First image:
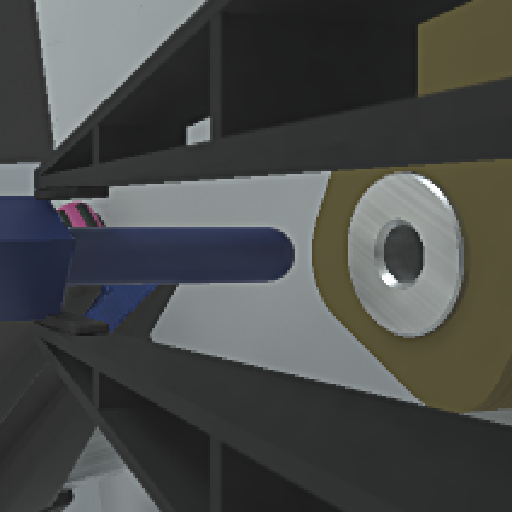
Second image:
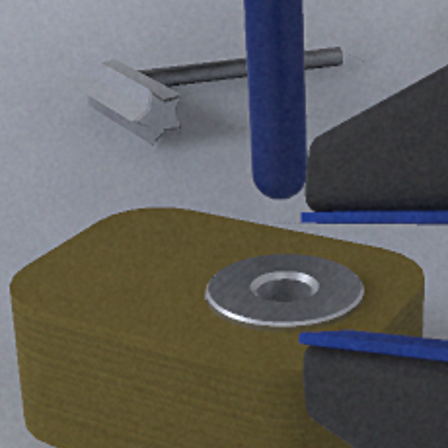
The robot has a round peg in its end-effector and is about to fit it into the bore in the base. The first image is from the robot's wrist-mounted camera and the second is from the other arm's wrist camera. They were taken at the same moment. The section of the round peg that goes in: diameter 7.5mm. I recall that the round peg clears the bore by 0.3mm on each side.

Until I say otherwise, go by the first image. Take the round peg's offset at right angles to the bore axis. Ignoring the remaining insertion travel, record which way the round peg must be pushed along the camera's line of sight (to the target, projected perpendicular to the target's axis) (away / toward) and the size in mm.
Toward, 2.9 mm

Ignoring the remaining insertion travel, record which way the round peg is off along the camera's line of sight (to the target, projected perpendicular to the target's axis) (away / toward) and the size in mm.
Away, 2.9 mm
